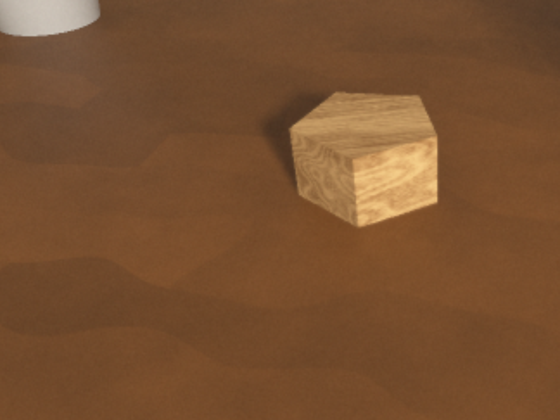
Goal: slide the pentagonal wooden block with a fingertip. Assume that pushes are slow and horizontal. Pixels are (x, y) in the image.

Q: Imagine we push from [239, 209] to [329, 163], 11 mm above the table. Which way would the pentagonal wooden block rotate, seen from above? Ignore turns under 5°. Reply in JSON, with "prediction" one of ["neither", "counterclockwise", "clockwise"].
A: {"prediction": "clockwise"}
